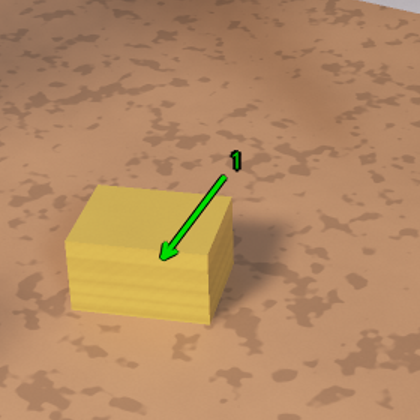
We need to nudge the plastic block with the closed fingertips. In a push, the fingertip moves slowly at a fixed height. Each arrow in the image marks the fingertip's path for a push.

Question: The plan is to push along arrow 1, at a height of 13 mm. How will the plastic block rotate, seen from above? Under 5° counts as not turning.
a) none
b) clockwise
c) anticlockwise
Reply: b

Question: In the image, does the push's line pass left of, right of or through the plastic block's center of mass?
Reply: Right of it

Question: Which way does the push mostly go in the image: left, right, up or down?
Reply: down
